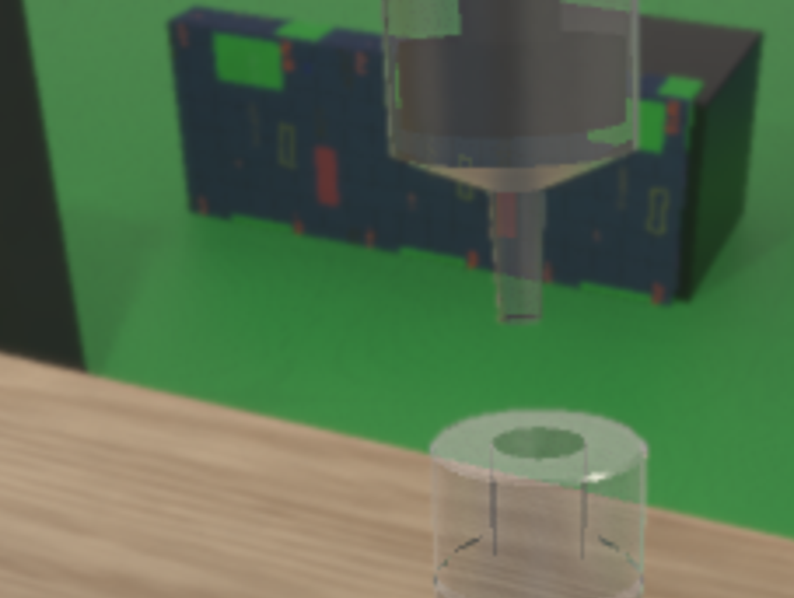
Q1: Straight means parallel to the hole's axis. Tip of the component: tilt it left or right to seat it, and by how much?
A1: Left by 2°

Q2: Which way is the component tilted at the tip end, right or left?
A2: Right

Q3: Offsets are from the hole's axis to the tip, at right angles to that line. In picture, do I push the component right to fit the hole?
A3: Yes

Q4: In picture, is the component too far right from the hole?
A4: No

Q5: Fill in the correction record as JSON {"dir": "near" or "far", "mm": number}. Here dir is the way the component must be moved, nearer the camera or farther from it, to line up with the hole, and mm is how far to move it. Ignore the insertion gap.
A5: {"dir": "far", "mm": 7.8}

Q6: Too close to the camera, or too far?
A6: Too close.
